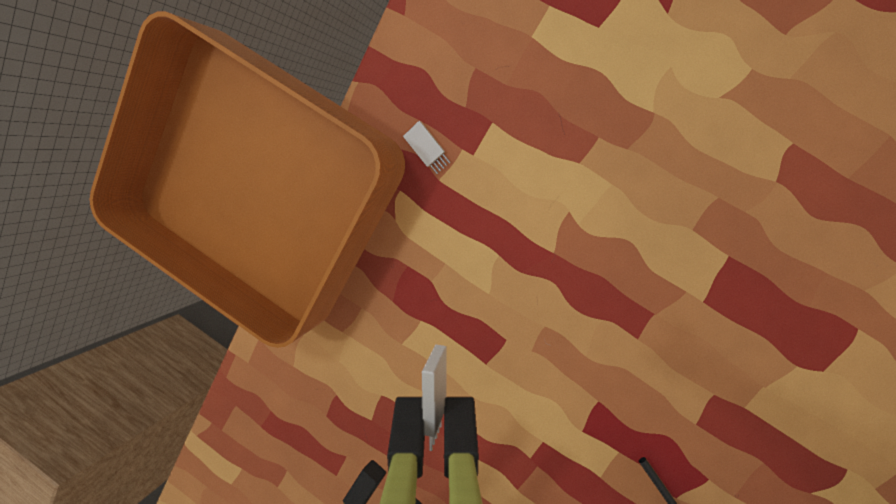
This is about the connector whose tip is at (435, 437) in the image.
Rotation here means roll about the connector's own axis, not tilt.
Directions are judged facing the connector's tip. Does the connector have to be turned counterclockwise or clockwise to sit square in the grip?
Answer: clockwise

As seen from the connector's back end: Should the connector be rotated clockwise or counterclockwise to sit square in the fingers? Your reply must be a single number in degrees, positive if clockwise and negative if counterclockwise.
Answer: -15

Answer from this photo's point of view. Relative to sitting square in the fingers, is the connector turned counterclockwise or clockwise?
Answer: clockwise

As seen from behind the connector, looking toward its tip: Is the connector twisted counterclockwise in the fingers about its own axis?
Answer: no
